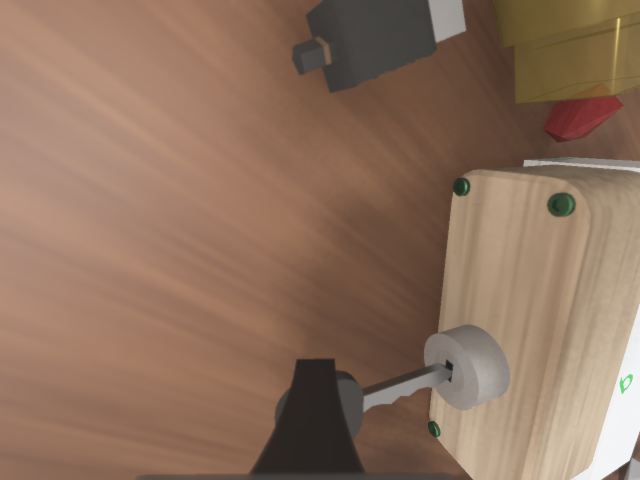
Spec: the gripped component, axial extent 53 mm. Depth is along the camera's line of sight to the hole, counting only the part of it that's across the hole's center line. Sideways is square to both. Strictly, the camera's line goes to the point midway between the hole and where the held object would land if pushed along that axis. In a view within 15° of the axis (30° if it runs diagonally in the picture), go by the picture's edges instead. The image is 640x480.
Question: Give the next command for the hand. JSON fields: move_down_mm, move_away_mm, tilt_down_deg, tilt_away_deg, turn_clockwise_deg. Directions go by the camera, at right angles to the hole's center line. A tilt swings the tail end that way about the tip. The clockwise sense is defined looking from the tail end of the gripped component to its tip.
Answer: {"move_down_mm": 0.0, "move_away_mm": 0.0, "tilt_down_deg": 0, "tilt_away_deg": 0, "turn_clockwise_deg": 0}
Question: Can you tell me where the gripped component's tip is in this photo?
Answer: (448, 371)
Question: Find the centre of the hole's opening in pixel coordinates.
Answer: (448, 370)
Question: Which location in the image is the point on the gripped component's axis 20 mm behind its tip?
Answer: (392, 391)
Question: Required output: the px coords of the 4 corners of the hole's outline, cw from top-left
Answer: (446, 358), (453, 364), (451, 383), (444, 376)
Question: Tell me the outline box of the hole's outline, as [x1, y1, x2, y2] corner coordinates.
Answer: [444, 358, 453, 383]
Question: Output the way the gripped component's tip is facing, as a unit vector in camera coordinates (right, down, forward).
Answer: [0.91, -0.13, 0.39]
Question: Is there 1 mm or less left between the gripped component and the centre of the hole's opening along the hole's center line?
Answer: Yes
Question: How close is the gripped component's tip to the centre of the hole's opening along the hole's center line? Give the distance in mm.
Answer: 0.2 mm
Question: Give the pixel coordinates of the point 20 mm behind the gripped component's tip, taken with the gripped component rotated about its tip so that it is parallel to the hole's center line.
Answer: (392, 391)
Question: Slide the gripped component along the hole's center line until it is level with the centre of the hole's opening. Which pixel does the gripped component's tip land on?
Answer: (448, 370)
